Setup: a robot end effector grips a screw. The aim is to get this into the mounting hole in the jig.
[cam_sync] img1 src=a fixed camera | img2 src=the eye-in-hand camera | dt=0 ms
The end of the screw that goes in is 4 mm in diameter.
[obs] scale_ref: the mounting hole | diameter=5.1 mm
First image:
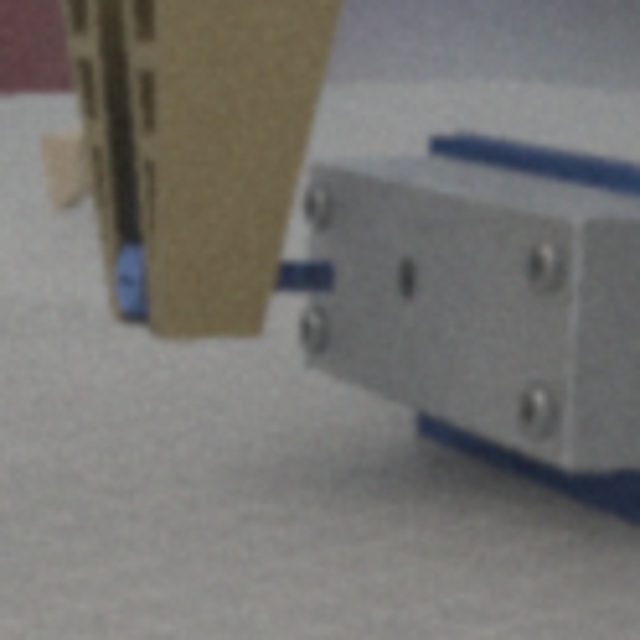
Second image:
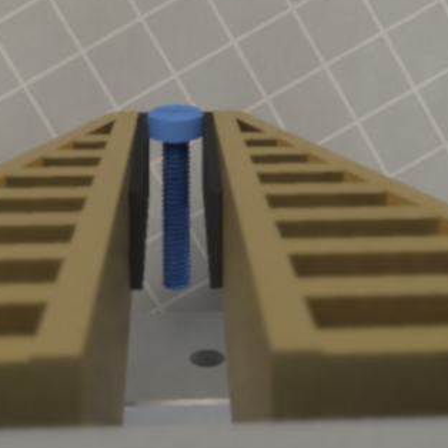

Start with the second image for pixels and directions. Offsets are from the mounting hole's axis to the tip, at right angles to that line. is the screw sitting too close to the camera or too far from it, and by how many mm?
too close to the camera, 1.2 mm

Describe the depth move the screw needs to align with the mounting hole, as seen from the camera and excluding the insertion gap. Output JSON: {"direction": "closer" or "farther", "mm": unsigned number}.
{"direction": "farther", "mm": 1.2}

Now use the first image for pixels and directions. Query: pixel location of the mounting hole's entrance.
[407, 278]

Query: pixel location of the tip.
[330, 275]

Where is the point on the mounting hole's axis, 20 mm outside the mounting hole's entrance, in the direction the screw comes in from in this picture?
[246, 282]

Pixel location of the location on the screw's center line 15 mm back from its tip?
[207, 278]

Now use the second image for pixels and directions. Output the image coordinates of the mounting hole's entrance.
[207, 358]

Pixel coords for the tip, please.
[176, 284]

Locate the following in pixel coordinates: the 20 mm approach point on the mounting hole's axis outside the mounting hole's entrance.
[207, 222]

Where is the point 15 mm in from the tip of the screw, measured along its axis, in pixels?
[176, 180]

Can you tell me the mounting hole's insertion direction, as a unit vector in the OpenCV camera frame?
[0.00, 0.99, 0.11]

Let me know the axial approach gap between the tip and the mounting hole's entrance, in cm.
1.14

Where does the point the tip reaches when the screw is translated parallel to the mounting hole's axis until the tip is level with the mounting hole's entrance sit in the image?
[176, 362]

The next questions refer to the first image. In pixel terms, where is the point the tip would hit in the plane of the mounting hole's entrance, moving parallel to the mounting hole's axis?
[422, 273]
